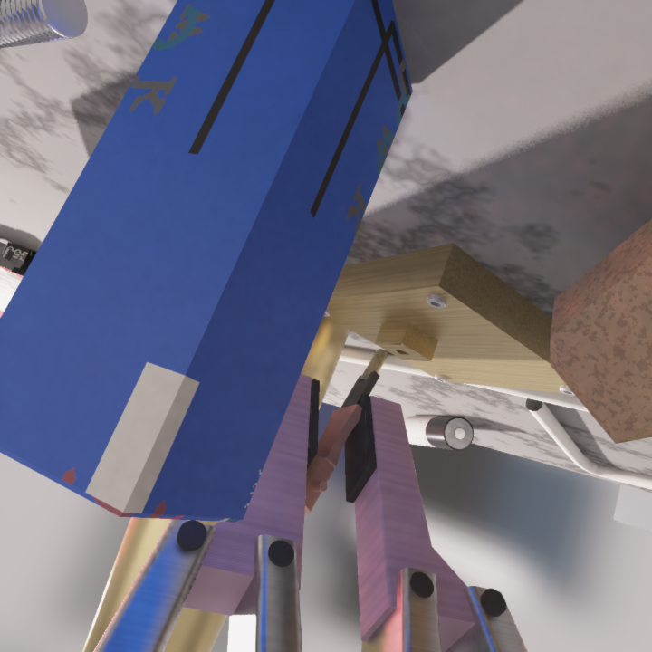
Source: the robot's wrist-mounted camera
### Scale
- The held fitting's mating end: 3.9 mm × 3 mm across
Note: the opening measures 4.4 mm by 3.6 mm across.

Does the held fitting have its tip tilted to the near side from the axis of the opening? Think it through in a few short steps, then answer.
If it were straight, the held fitting would be seen about 77° from end-on
It's seen about 53° from end-on
Its rear end leans 77 - 53 = 24° to the near side, so its tip points to the far side
Final answer: no
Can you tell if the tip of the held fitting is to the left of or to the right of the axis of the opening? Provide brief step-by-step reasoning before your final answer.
Tip at (382, 353), opening at (402, 352)
Gap along the axis ≈ 3.1 mm
Pushed straight in, it lands at (386, 343)
Its miss has a component of 18.3 px left
Scale that way ≈ 3.42 px/mm
Offset = 18.3 / 3.42 = 5.4 mm
Final answer: left
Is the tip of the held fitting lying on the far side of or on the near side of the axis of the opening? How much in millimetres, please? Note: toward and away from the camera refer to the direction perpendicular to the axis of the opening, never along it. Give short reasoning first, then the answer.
Tip at (382, 353), opening at (402, 352)
Gap along the axis ≈ 3.1 mm
Pushed straight in, it lands at (386, 343)
Its miss has a component of 3.6 px to the near side
Scale that way ≈ 0.83 px/mm
Offset = 3.6 / 0.83 = 4.3 mm
Final answer: near side, 4.3 mm
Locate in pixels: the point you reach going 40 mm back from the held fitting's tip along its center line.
(316, 466)
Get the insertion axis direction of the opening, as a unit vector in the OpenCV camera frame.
[0.35, -0.91, 0.23]
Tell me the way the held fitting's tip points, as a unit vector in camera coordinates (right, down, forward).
[0.46, -0.67, 0.59]
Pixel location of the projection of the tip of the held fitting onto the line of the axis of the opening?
(398, 362)
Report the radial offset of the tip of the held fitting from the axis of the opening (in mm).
6.8 mm
